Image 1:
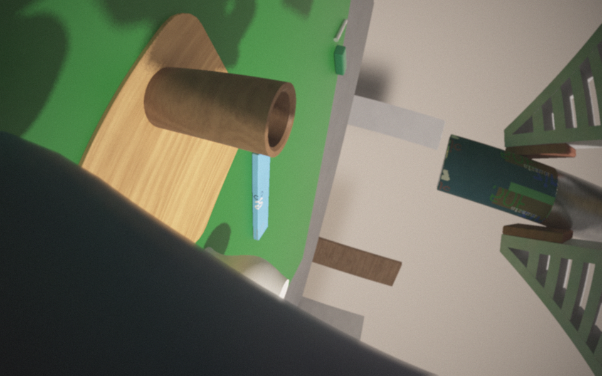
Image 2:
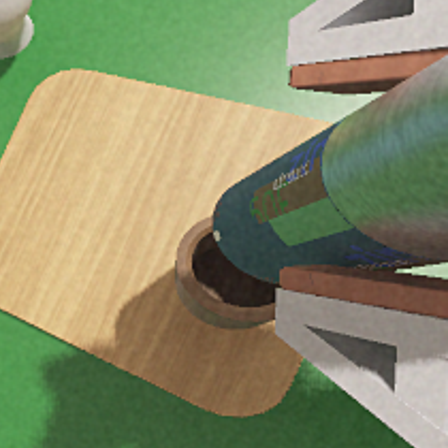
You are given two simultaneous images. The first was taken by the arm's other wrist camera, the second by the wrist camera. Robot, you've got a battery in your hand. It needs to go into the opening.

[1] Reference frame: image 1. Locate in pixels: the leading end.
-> (443, 161)
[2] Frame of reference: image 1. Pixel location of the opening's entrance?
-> (282, 120)
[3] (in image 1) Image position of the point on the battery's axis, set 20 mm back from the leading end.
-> (516, 185)
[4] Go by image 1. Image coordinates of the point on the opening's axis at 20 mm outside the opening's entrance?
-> (356, 138)
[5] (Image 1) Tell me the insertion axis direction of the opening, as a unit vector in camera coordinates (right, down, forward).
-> [-0.94, -0.28, 0.21]
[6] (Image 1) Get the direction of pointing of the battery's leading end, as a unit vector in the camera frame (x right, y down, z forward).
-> [-0.86, -0.28, 0.43]
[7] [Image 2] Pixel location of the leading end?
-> (278, 228)
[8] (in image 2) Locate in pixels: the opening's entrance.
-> (242, 265)
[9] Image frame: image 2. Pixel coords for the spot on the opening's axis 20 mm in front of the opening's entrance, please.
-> (254, 249)
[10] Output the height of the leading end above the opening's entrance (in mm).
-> 42.5 mm
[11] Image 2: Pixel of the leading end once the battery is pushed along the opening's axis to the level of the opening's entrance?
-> (246, 268)
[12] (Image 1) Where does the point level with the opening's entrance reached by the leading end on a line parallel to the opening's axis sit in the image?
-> (282, 117)
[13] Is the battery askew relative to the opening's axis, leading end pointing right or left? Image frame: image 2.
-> left
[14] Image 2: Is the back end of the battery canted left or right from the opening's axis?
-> right
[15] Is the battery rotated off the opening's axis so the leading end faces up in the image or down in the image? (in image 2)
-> up
